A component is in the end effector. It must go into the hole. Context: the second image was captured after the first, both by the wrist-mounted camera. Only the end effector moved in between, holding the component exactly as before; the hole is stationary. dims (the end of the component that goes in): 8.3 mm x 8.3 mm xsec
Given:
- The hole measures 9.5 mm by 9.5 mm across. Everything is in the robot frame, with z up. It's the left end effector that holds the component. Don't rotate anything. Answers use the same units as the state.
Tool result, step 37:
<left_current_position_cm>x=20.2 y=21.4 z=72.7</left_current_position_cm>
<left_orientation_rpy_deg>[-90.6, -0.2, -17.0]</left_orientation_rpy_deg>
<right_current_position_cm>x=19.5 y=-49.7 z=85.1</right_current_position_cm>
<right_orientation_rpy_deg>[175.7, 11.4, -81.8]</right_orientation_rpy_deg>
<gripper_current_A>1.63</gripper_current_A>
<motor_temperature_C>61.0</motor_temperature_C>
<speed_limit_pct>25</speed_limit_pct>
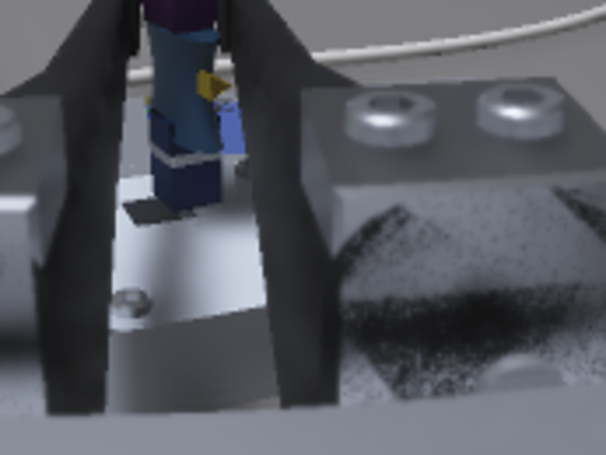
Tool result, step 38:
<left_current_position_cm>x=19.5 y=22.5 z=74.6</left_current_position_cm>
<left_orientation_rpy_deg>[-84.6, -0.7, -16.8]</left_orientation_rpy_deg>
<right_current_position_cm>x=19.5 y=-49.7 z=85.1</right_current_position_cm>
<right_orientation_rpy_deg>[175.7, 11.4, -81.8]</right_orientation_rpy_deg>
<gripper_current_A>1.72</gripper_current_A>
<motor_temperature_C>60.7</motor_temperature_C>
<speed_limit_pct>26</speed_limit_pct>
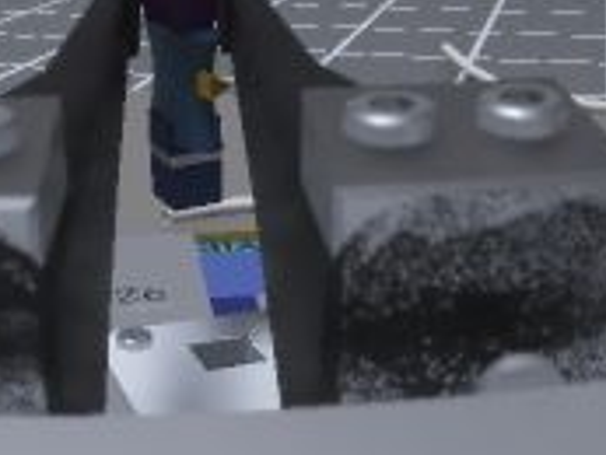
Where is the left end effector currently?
x=19.5 y=22.5 z=74.6
